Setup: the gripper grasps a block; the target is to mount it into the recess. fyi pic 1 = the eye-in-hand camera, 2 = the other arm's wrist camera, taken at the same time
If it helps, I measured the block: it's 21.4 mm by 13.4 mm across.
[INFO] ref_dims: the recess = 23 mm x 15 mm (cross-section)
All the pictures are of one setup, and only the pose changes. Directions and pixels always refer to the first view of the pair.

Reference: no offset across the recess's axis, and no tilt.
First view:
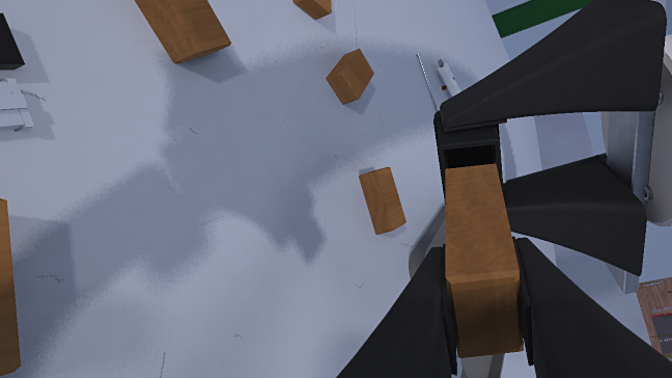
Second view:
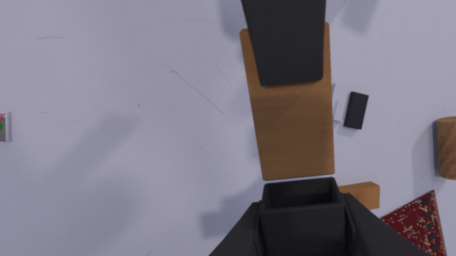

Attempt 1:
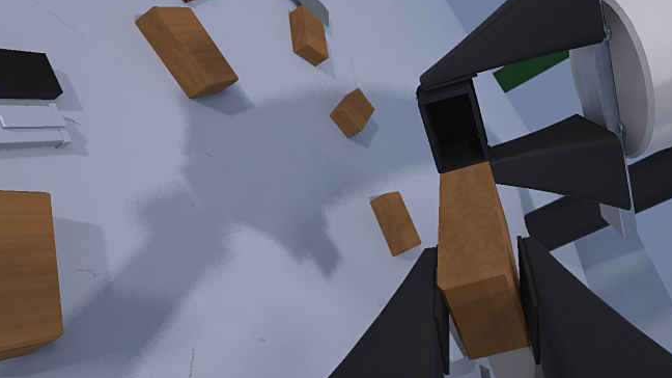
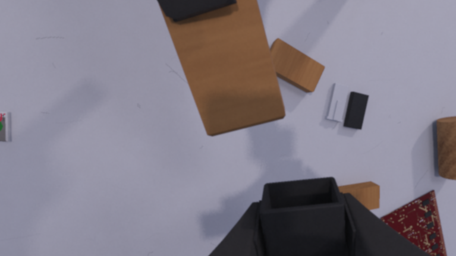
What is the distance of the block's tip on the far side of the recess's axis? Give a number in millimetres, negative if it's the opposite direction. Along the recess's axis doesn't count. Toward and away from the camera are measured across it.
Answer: 12.3
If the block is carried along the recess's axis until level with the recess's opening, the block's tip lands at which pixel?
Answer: (468, 166)
